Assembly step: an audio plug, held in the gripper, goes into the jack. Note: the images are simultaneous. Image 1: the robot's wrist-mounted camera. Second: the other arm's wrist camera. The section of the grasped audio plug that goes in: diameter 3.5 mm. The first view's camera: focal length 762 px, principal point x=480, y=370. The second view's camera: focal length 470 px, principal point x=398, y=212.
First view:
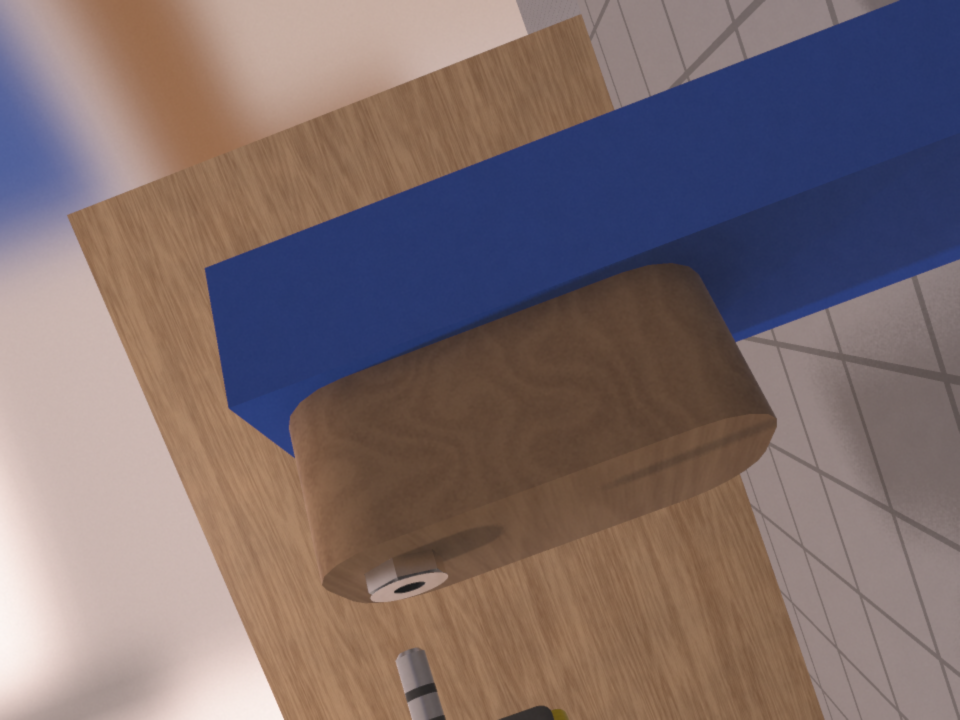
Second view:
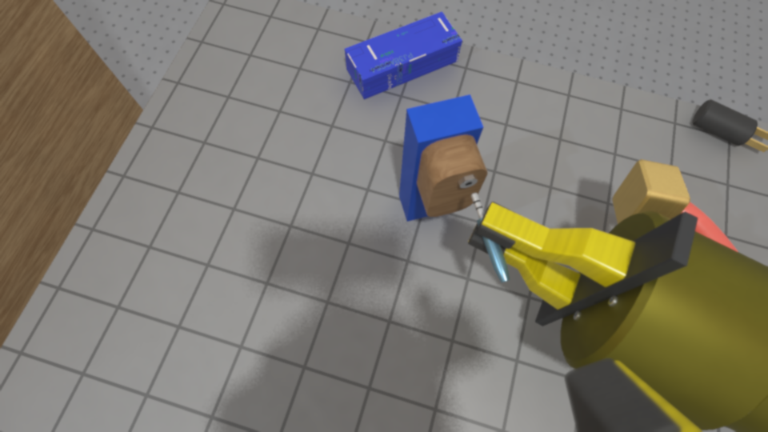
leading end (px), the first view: x=408, y=651
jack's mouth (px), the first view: x=409, y=587
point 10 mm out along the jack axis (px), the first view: x=432, y=673
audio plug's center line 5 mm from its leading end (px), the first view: x=422, y=695
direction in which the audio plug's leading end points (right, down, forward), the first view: [-0.33, -0.83, 0.45]
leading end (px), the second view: x=473, y=193
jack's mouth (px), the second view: x=468, y=183
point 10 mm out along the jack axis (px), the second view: x=475, y=200
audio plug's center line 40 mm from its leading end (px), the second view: x=501, y=268
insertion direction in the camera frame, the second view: [-0.28, -0.90, 0.35]
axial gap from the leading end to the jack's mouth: 6.9 mm
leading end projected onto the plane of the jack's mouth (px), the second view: x=469, y=182
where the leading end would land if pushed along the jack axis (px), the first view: x=394, y=592

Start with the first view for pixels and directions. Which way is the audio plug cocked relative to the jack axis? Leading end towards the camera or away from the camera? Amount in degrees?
away, 1°

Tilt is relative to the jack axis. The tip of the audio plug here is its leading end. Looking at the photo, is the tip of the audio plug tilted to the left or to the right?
To the left.

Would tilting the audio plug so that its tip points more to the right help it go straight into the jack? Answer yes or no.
yes
